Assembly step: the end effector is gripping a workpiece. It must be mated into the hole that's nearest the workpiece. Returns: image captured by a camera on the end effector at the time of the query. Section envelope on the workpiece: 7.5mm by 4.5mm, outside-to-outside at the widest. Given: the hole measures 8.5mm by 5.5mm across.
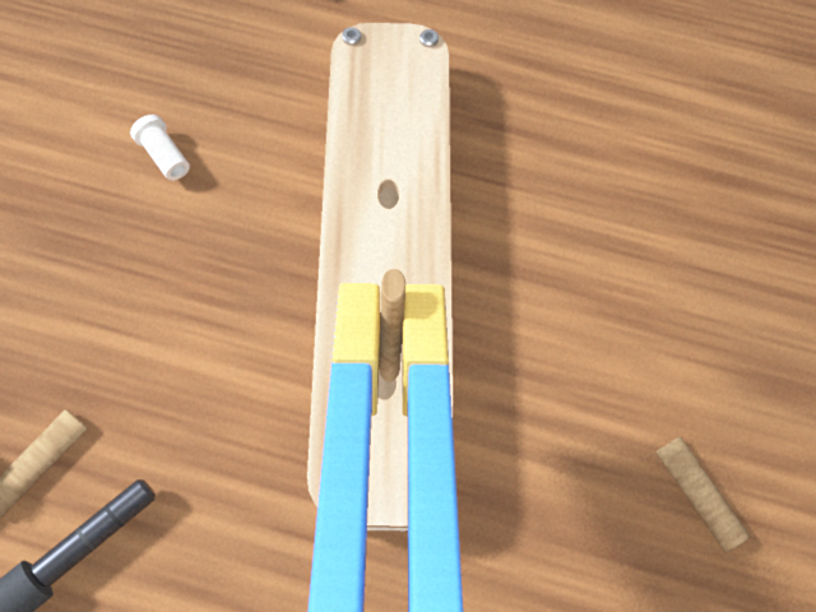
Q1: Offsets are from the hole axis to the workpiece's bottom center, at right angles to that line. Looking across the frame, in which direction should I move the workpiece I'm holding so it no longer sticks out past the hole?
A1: To the left.
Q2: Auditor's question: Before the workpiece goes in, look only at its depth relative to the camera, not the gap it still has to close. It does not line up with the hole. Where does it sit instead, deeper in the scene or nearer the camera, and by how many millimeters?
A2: Nearer the camera, 3 mm
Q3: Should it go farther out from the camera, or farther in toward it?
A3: Farther out from the camera, 3 mm.
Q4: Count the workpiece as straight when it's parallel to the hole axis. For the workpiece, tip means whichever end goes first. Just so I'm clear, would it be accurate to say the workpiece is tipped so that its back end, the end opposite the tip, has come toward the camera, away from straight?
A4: No
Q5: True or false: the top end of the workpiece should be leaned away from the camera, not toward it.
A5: False
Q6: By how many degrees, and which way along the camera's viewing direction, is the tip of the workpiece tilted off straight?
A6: 16° toward the camera
